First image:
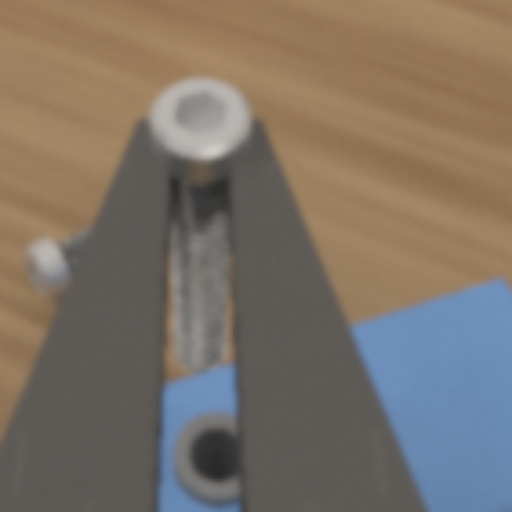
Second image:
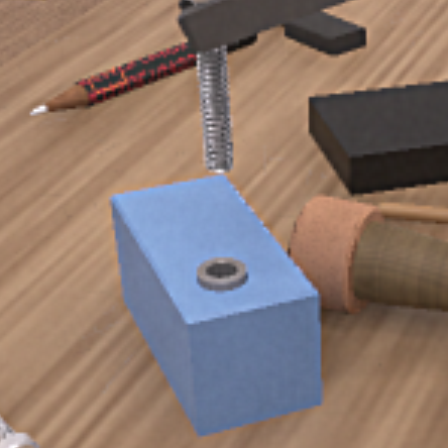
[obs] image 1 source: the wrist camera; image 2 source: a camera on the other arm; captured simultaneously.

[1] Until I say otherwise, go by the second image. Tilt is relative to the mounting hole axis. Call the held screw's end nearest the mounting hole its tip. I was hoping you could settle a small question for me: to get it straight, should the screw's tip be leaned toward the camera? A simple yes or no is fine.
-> Yes
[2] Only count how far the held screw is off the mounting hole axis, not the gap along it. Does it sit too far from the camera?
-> No.
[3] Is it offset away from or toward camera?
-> Toward
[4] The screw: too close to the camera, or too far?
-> Too close
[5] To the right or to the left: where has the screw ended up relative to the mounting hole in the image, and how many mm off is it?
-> To the right, 1.2 mm
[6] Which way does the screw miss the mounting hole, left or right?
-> right
